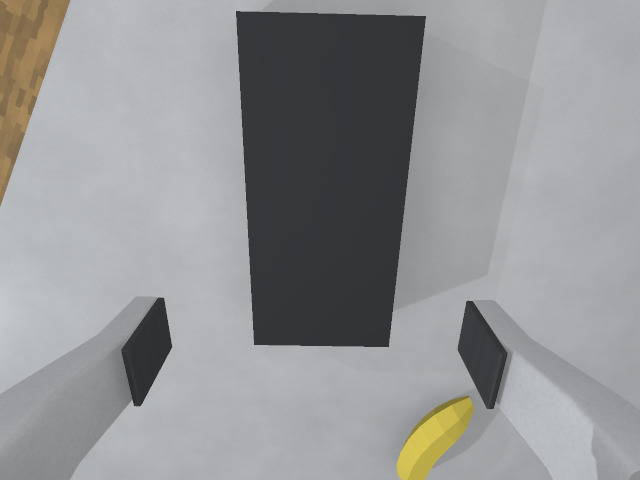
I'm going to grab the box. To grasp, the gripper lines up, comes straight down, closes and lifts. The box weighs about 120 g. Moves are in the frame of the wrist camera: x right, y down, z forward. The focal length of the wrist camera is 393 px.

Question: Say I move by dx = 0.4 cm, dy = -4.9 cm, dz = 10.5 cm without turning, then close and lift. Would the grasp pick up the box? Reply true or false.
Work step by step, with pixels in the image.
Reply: Open fingertips: [247, 197] and [402, 199]
Their height above the table: 1.1 cm
Way in: clear.
The fingers overlap it by 2.2 cm from their tips.
Width at the pads: 8.1 cm
Once gripped, the pads press on it head-on.
Weight: about 120 g
Center of mass: [325, 198], 0.2 cm horizontally from the middle of where it's gripped
The pads can hold that.
Answer: true
